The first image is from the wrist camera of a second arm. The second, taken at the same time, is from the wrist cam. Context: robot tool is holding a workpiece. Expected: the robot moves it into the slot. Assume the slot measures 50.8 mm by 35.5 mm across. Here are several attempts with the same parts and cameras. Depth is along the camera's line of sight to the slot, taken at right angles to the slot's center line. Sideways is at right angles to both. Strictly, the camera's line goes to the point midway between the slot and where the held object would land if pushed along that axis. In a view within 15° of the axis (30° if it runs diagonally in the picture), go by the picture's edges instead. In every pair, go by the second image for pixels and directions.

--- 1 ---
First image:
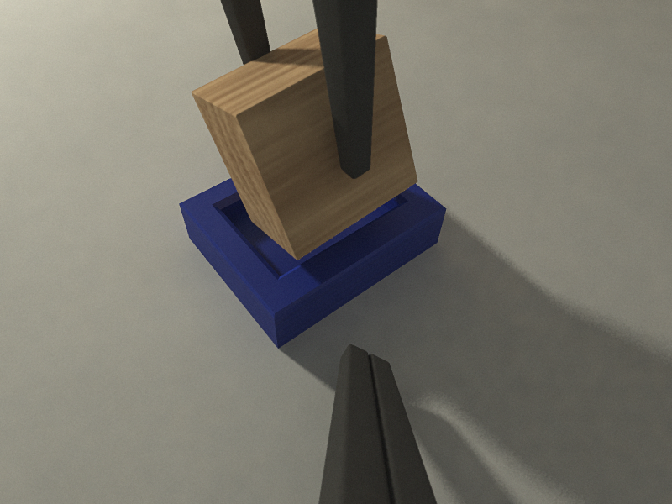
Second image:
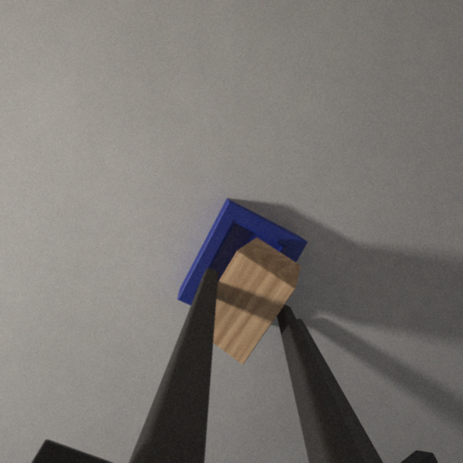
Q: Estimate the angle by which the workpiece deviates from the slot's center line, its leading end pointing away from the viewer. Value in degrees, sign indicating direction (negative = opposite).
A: 12
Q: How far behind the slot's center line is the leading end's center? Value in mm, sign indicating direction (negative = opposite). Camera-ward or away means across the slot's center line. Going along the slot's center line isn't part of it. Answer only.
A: 8.0
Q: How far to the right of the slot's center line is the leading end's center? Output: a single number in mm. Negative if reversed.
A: 7.7
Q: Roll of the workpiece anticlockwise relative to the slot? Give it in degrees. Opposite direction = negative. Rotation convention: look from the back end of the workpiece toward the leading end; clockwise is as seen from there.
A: -3
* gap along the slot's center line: 9.1 mm

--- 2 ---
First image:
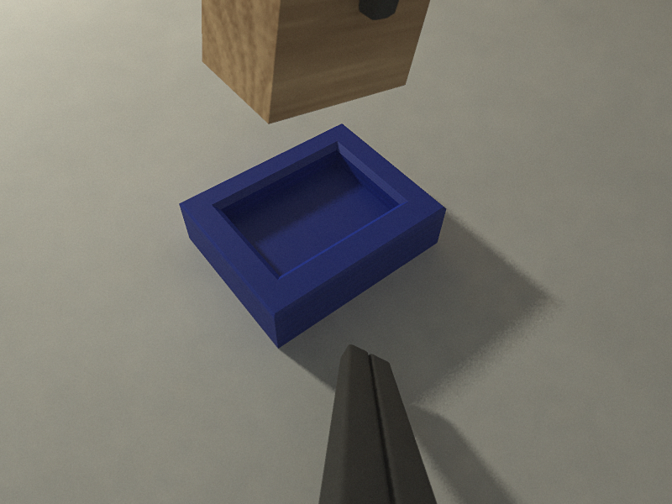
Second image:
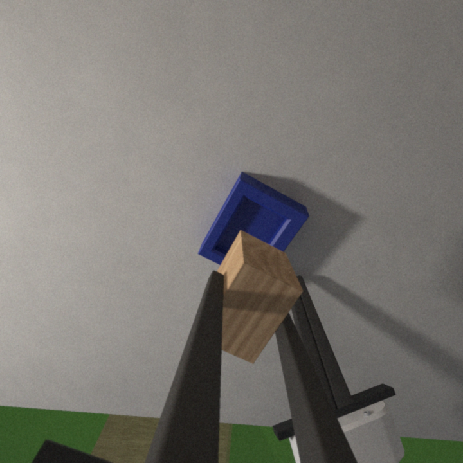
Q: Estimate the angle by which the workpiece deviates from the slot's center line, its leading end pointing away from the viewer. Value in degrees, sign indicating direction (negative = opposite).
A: 9
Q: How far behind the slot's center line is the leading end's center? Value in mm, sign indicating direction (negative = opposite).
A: -0.3
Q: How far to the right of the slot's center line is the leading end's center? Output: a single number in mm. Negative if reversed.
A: -0.5
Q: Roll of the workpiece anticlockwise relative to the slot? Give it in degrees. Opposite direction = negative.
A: 0
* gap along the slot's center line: 49.9 mm
